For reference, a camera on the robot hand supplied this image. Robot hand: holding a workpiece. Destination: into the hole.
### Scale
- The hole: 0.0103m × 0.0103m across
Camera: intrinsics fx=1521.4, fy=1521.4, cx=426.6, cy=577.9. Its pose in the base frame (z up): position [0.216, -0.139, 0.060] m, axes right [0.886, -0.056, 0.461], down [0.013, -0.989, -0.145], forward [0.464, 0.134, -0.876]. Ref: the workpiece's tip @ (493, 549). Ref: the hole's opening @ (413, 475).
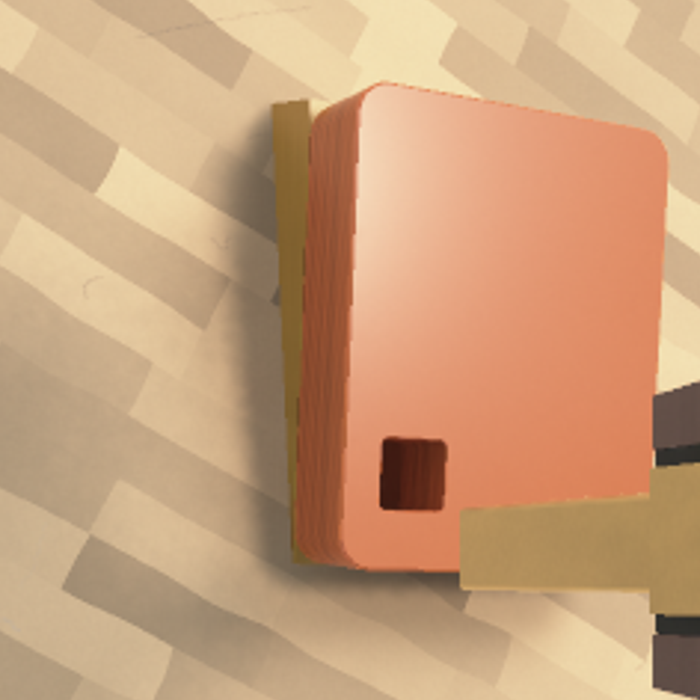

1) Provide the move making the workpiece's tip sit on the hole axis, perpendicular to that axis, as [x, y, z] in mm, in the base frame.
[6.2, 8.5, 1.9]

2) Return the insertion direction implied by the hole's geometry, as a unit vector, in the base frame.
[0.00, 0.22, -0.98]

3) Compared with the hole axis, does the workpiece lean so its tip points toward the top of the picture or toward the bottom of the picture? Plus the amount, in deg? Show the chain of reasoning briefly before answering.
Tip at (493, 549)
30 mm back along its center line: (639, 544)
If it were straight, that would be at (638, 565)
The difference has a component of 21.1 px toward the top of the picture
At about 9.7 px/mm, that's 21.1 / 9.7 = 2.2 mm
Its rear end leans asin(2.2 / 30) = 4° that way, so its tip points toward the bottom of the picture
Answer: Down, 4°

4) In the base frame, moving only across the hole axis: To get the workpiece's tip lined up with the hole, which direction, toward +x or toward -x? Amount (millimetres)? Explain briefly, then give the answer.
Move toward the bottom of the picture ≈ -8.9 mm, along [-0.03, -0.98, -0.22]
Move further from the camera ≈ 6.0 mm, along [1.00, -0.03, -0.01]
x: -8.9 × -0.03 + 6.0 × 1.0 = 6.3 mm
Answer: +x, 6.3 mm

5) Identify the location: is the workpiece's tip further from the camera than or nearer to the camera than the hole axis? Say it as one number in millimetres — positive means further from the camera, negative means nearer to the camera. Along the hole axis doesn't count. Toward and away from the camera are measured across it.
-6.0

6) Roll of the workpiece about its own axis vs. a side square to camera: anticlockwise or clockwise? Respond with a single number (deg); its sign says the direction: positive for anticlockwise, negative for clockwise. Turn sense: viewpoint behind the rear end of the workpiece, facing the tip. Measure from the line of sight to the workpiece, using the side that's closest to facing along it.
-2

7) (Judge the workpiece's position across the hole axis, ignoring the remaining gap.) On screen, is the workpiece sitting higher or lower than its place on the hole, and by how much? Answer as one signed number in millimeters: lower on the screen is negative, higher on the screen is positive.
-8.9 mm

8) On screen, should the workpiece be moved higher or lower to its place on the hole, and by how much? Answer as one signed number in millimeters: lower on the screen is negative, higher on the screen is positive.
+8.9 mm

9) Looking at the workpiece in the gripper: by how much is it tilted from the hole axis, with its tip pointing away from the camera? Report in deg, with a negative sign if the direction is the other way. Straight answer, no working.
0

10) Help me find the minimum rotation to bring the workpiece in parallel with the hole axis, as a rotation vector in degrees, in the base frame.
[4, 0, 0]
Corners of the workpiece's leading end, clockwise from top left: (460, 511), (524, 512), (524, 586), (460, 586)
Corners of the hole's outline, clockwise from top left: (382, 436), (447, 440), (443, 512), (379, 510)
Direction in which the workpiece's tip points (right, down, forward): [-0.47, 0.00, 0.88]

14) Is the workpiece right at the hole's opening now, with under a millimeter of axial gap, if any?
No
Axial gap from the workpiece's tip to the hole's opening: 34.2 mm
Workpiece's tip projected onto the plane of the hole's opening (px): (371, 535)
